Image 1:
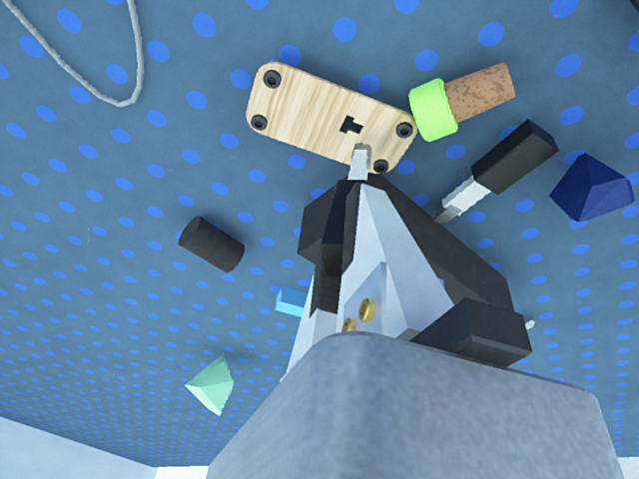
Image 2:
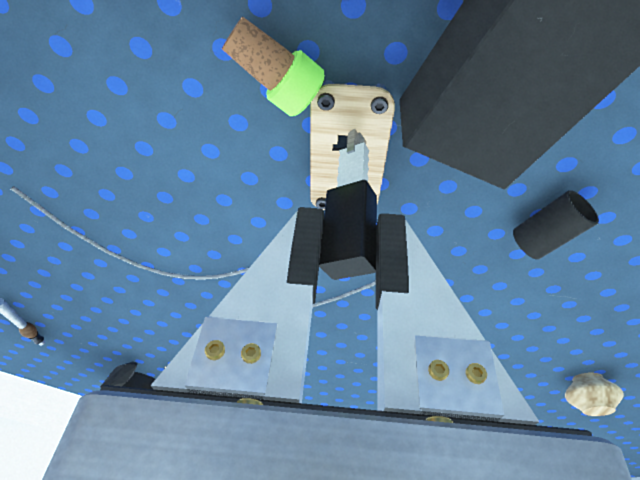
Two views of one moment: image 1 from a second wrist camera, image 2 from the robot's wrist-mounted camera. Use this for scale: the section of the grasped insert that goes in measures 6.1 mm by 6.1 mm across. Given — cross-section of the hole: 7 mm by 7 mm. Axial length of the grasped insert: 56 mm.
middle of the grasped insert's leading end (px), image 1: [364, 145]
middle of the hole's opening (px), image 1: [352, 126]
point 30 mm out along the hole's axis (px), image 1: [348, 182]
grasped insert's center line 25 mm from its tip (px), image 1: [355, 189]
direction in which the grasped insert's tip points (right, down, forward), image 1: [0.19, -0.71, 0.67]
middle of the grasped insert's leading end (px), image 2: [355, 132]
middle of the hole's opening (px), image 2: [342, 143]
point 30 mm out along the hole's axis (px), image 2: [337, 198]
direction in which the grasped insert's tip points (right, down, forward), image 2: [0.08, -0.82, 0.56]
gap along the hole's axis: 2.3 mm
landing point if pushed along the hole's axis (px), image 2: [355, 128]
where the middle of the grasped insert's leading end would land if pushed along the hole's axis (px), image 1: [364, 142]
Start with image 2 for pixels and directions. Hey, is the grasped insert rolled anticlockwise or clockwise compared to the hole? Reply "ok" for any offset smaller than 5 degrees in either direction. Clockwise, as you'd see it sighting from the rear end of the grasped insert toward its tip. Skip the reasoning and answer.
anticlockwise
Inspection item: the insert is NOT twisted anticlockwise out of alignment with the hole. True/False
False
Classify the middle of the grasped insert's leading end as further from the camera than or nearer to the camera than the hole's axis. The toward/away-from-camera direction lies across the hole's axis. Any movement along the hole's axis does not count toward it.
nearer
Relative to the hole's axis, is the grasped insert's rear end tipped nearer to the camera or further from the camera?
further
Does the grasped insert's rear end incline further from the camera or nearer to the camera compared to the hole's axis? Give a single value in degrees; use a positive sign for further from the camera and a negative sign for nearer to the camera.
+7
